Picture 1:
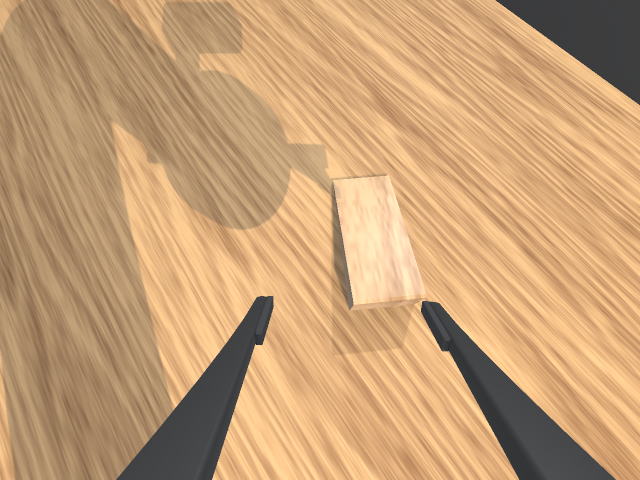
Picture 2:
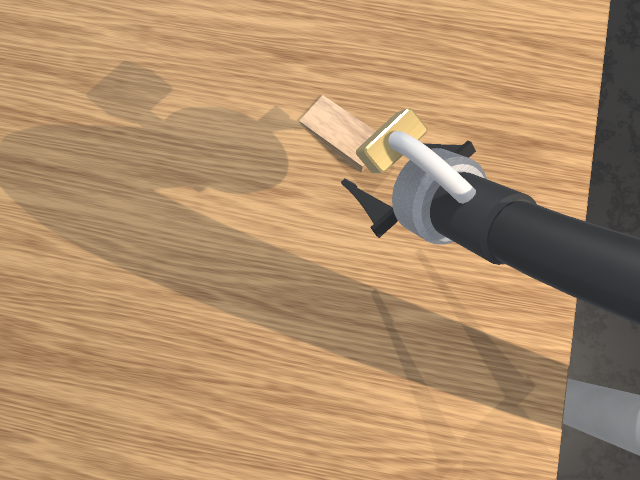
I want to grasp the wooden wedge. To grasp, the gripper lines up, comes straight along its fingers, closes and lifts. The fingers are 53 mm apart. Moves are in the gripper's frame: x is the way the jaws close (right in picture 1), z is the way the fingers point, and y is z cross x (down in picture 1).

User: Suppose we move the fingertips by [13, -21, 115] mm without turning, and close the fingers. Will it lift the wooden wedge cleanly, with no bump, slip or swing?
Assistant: No.

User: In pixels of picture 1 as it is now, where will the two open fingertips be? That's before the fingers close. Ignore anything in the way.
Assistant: [318, 188] and [395, 191]

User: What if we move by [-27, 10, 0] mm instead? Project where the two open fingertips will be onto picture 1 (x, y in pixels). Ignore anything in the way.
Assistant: [201, 322] and [344, 327]

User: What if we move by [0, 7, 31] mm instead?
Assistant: [284, 279] and [399, 282]

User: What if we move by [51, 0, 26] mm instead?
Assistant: [399, 273] and [520, 277]

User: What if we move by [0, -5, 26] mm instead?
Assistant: [283, 259] and [404, 263]

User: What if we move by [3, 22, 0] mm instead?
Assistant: [282, 351] and [421, 355]

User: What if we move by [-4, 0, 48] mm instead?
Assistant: [281, 251] and [385, 255]

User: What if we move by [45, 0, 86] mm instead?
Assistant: [367, 231] and [452, 234]
